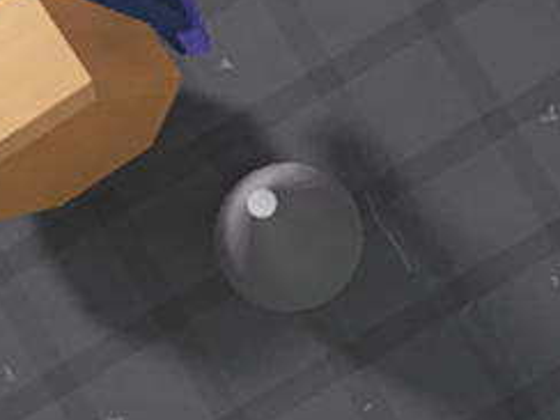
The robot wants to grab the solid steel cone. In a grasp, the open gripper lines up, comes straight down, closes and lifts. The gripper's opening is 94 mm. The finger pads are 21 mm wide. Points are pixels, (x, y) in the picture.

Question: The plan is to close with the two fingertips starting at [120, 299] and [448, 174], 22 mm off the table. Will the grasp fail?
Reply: No.
